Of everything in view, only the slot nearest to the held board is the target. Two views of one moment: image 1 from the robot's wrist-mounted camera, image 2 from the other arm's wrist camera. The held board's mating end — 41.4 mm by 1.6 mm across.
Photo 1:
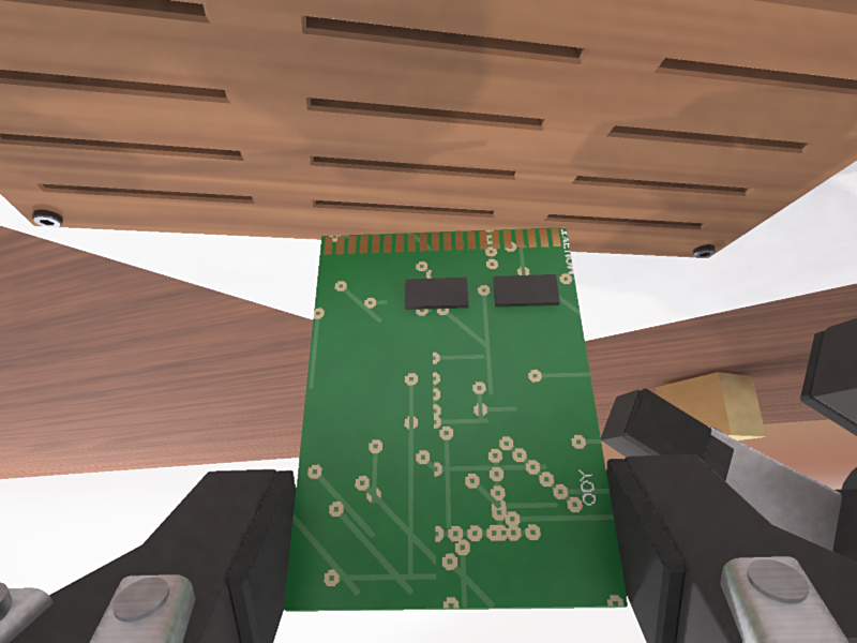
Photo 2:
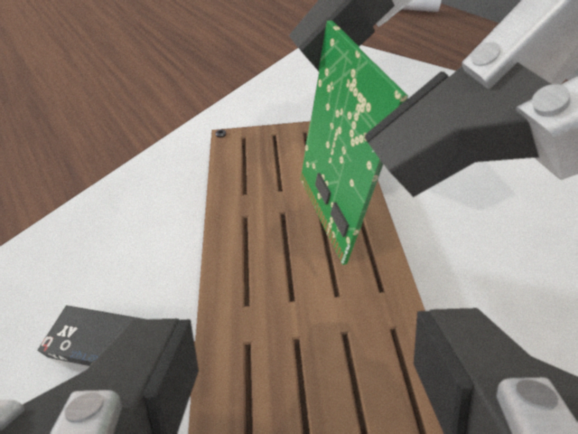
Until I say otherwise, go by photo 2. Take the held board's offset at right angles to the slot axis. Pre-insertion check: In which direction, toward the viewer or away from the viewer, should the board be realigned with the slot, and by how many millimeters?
Away from the viewer, 2.6 mm
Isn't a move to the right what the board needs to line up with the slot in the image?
Yes
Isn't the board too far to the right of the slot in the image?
No
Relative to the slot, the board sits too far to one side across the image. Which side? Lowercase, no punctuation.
left
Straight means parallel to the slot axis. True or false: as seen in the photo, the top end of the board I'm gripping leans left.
False
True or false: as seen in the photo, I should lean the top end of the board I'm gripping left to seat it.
True
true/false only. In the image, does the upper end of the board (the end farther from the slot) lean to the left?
false
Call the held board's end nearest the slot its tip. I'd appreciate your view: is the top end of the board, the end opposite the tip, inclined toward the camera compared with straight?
No
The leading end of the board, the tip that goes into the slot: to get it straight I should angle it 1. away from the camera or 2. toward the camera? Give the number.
1
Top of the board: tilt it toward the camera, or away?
Toward
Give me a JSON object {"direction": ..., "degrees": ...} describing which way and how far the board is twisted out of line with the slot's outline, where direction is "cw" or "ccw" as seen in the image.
{"direction": "ccw", "degrees": 12}
